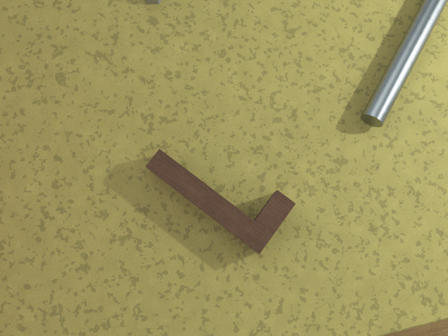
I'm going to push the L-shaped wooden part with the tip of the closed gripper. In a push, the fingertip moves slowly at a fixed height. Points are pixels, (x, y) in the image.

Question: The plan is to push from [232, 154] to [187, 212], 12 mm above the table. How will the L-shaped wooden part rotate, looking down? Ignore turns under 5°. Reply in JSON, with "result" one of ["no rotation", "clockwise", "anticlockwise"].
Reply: {"result": "anticlockwise"}
